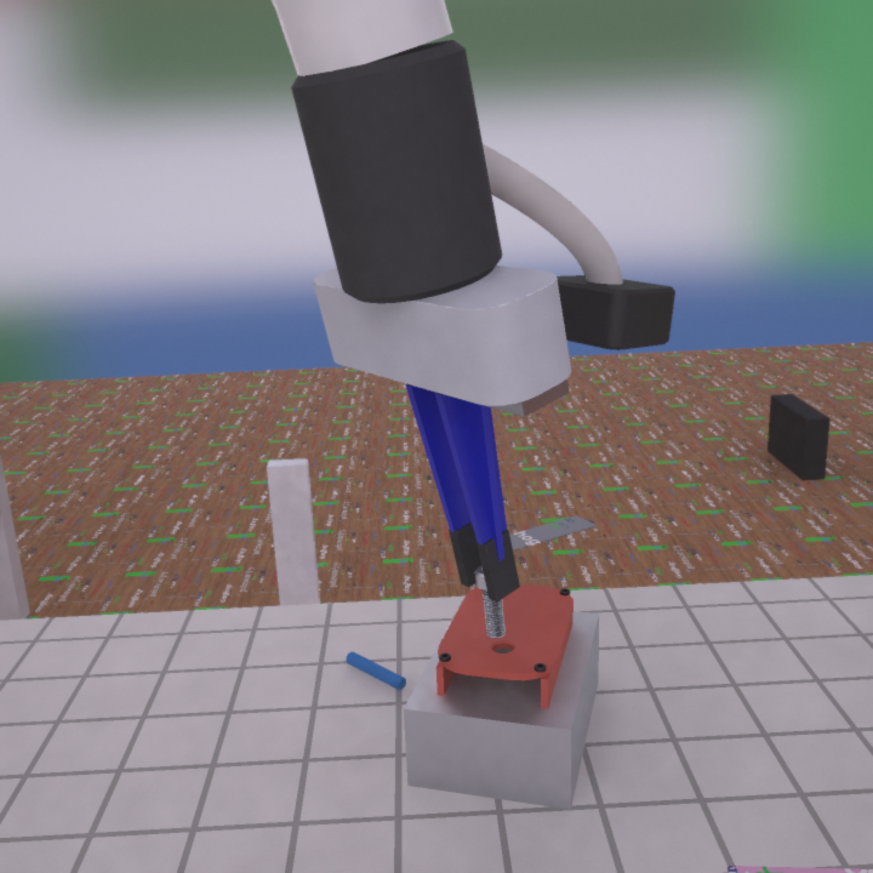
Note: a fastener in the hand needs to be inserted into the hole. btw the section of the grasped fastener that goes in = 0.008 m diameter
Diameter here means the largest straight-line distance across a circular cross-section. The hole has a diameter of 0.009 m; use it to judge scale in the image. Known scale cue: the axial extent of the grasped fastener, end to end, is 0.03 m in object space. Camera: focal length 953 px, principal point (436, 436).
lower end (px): (496, 634)
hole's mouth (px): (502, 647)
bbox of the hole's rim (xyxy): [492, 641, 513, 652]
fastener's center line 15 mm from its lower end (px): (492, 602)
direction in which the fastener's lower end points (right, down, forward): [0.11, 0.95, 0.28]
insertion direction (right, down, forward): [0.04, 0.95, 0.30]
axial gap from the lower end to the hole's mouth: 6 mm
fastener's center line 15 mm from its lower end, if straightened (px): (495, 602)
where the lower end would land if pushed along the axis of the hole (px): (496, 646)
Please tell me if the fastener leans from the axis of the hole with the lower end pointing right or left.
right
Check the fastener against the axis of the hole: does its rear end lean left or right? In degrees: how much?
left, 4°
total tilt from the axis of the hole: 4°
